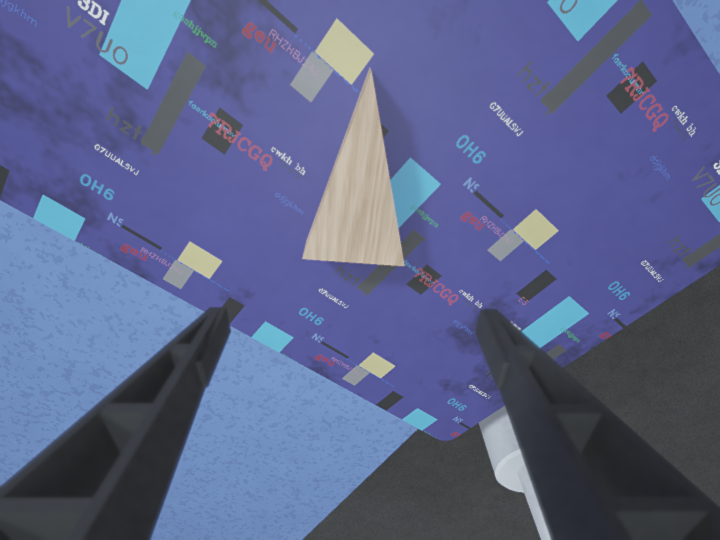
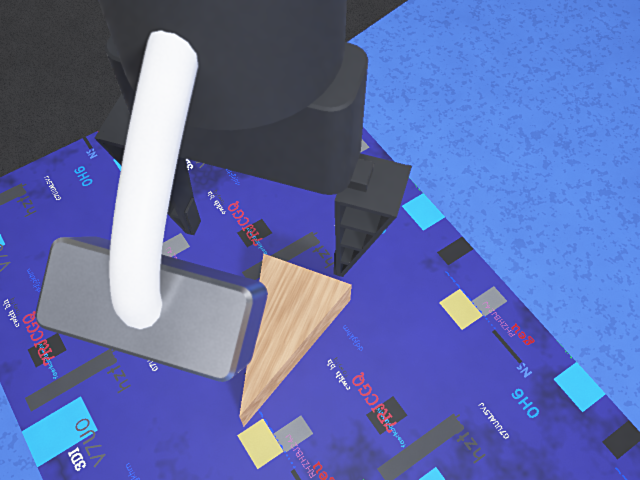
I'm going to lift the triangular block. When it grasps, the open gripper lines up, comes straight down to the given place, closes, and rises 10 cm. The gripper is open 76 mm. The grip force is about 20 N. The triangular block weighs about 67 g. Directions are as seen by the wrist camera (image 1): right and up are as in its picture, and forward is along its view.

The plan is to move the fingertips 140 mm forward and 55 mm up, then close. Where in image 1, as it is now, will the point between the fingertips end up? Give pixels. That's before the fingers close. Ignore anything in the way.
(357, 211)

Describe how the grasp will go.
It's held firmly, and lifts cleanly.

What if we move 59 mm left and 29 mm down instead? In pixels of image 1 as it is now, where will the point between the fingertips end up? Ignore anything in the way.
(160, 415)

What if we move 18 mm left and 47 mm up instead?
(293, 165)

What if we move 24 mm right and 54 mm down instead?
(431, 496)

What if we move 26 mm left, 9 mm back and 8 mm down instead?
(261, 353)

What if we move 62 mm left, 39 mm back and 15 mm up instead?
(50, 272)

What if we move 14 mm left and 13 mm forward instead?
(314, 315)

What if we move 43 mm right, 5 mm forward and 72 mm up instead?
(489, 92)

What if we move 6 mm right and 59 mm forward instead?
(368, 303)
